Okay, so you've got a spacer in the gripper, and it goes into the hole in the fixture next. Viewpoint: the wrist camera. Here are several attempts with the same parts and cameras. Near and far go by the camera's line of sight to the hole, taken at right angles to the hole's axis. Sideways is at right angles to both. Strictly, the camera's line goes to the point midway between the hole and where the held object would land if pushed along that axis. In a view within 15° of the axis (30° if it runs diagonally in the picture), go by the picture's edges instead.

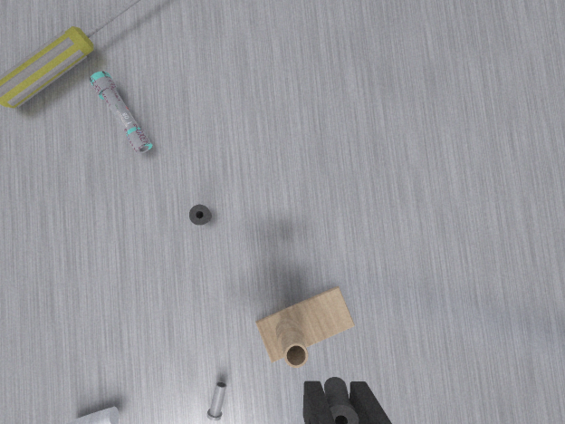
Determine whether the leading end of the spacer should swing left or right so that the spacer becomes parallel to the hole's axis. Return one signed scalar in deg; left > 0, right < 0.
11
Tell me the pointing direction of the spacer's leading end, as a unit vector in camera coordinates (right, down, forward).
[0.10, -0.09, 0.99]

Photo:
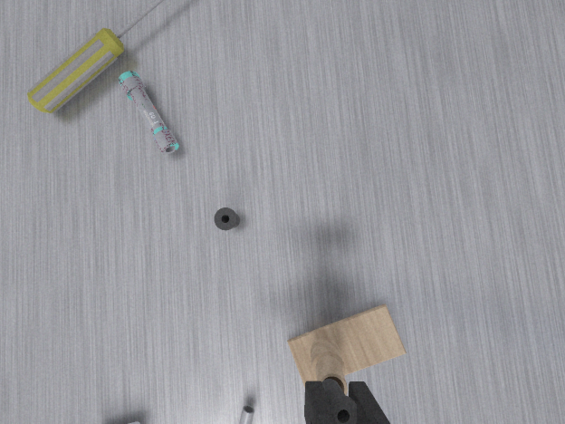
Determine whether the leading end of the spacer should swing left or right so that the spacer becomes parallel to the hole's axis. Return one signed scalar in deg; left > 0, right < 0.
-11
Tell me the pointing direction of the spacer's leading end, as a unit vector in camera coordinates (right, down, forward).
[-0.10, 0.08, 0.99]
